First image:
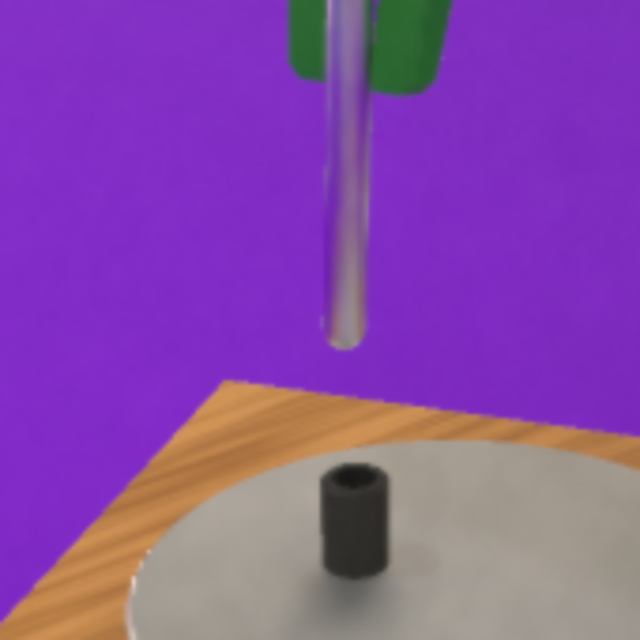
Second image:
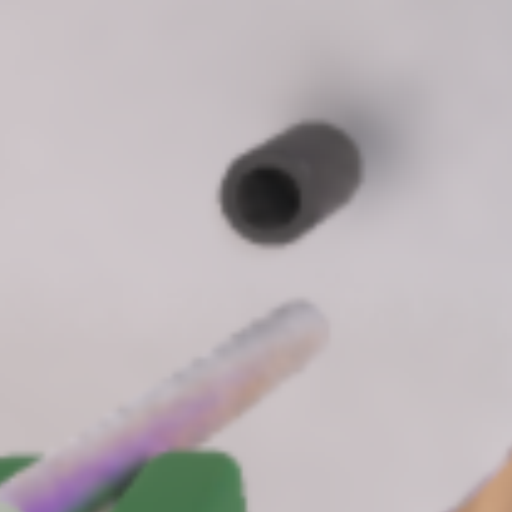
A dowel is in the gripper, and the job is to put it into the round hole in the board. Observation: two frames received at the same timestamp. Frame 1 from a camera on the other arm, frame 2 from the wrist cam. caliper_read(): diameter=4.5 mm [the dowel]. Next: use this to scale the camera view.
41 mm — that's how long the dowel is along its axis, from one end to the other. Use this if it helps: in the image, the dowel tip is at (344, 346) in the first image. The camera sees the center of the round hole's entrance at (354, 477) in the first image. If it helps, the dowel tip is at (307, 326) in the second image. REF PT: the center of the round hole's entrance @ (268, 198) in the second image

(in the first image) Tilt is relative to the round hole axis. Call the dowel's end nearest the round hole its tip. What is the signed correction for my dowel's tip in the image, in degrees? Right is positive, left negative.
2°
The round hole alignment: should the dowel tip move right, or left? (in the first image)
right
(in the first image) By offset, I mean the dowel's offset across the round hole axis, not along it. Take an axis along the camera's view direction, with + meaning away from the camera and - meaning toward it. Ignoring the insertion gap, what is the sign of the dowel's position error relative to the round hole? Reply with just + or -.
+
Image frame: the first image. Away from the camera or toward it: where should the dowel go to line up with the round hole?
Toward it
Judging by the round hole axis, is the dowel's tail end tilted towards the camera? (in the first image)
yes
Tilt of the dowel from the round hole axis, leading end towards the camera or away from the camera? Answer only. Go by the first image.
away
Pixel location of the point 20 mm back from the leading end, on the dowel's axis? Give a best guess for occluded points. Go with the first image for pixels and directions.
(347, 164)
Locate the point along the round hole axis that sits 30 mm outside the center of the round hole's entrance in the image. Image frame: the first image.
(351, 201)
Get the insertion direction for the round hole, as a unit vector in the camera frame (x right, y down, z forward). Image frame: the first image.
[0.10, 0.82, 0.56]
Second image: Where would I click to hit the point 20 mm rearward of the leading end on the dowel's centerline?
(176, 416)
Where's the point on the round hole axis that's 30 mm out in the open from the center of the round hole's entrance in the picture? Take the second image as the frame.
(89, 312)
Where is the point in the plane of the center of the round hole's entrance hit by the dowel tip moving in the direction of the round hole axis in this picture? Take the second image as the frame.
(356, 284)
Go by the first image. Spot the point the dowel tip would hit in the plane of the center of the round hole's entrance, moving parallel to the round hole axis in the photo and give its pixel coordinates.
(345, 438)
